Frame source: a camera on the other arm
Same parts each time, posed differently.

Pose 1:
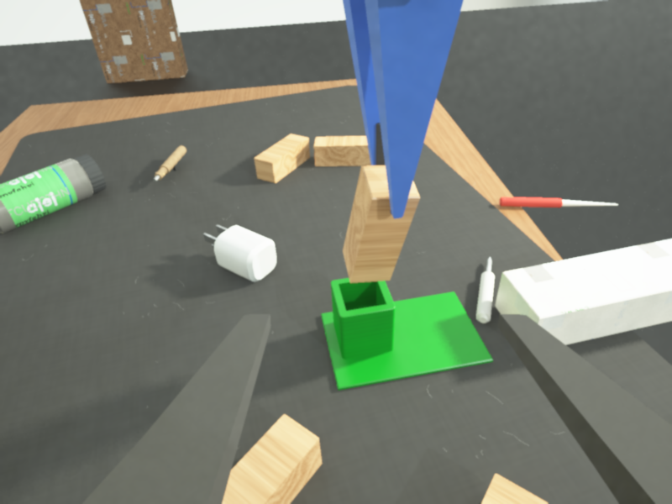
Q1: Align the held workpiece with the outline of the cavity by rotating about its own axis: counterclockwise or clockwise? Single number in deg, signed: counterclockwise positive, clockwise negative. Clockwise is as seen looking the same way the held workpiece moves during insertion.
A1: 0
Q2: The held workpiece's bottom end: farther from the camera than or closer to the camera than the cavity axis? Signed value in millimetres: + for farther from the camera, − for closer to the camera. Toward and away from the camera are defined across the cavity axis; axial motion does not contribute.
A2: +1
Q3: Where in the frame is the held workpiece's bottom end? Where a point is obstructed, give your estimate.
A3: [365, 266]

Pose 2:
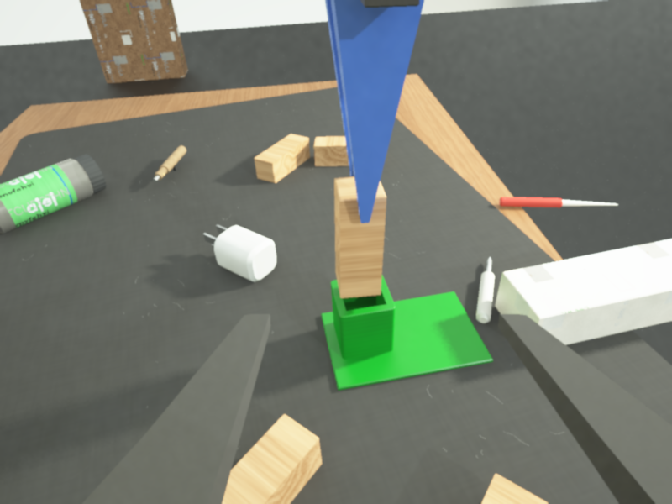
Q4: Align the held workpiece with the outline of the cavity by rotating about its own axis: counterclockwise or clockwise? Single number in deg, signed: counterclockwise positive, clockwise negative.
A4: +4
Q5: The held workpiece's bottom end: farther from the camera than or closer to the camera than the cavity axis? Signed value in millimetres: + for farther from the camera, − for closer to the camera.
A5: -1
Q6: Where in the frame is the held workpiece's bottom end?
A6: [357, 283]

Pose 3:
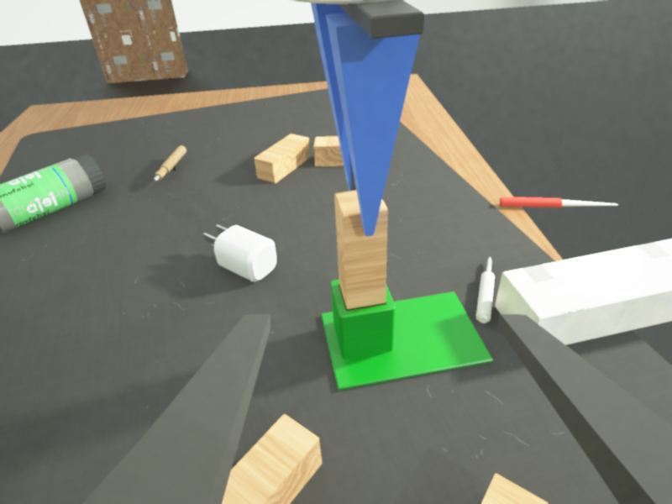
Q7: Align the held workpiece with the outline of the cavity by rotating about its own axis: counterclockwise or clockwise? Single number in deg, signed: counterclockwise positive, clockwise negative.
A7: 0
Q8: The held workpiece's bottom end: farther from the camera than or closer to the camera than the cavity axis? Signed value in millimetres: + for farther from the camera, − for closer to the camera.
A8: 0
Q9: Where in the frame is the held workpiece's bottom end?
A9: [361, 293]

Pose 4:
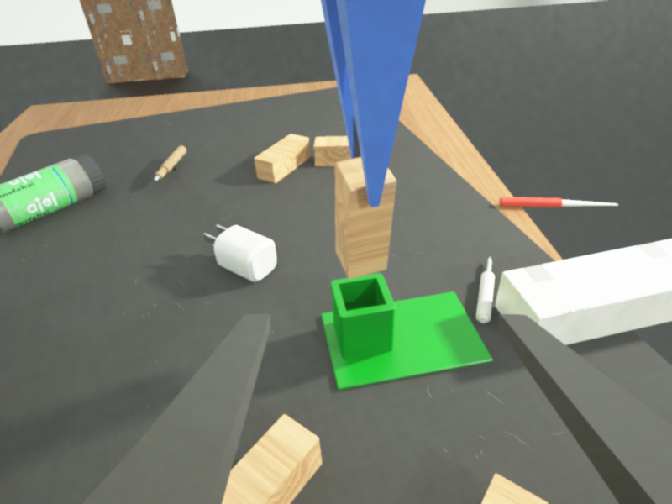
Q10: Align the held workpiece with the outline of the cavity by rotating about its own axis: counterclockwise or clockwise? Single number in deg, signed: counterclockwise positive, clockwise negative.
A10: -8
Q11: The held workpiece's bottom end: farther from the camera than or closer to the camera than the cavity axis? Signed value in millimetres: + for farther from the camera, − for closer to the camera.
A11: +5
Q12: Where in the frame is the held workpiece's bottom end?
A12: [360, 260]

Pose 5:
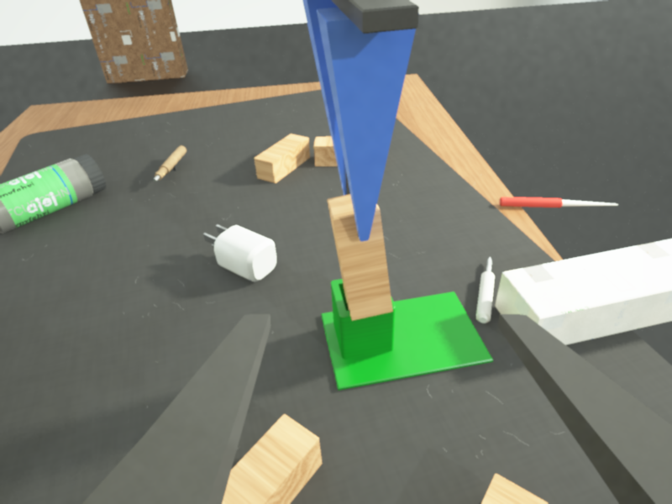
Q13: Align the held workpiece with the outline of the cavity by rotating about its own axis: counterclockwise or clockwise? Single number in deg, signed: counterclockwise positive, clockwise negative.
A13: +2
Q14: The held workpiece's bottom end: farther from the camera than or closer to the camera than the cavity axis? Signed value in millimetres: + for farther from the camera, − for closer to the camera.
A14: -12
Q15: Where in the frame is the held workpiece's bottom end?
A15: [368, 303]

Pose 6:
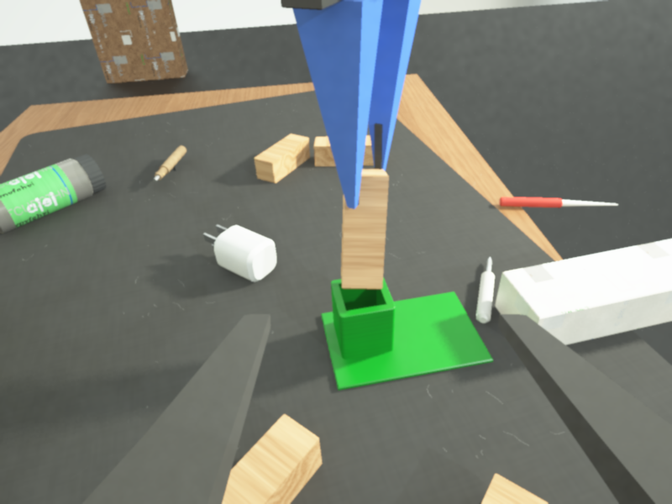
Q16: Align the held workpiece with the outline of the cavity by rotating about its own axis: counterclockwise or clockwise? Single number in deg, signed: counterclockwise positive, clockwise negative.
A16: +9
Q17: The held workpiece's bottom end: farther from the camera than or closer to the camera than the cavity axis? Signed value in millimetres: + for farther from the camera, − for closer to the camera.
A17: +2
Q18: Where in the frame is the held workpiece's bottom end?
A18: [360, 281]

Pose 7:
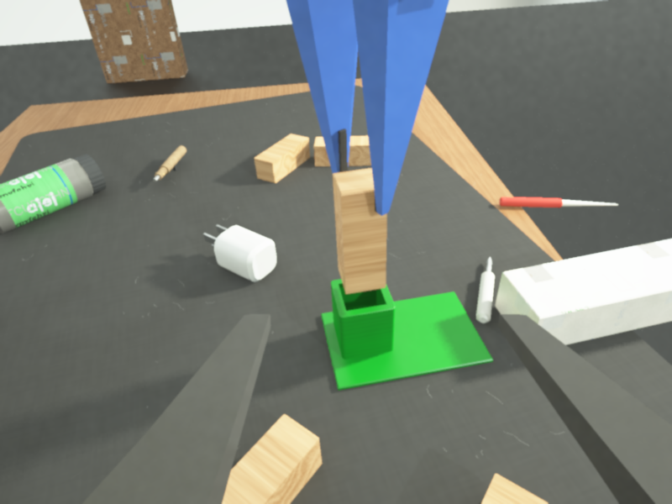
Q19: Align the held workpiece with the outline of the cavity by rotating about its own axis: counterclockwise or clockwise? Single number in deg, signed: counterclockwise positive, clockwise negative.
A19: 0
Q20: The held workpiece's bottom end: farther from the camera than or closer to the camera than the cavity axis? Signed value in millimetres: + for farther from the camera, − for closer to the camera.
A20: 0
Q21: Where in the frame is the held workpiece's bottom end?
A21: [361, 278]

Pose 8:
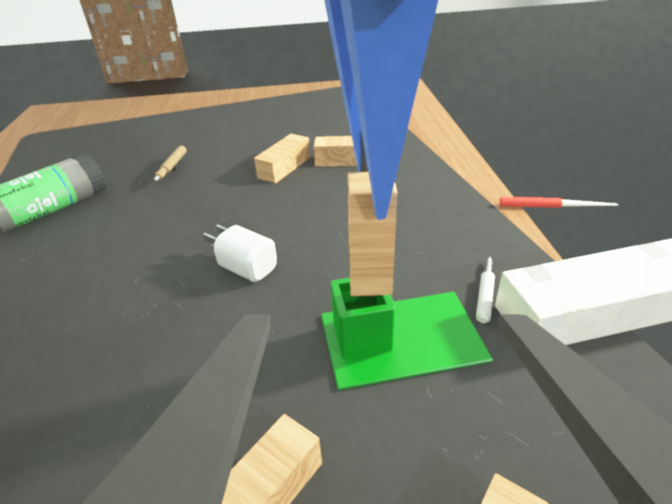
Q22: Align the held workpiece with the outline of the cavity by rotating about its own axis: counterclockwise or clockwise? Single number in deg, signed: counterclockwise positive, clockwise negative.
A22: +10
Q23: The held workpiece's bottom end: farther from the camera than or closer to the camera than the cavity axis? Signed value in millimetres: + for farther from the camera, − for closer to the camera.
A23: -4
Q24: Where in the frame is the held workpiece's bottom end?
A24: [370, 282]
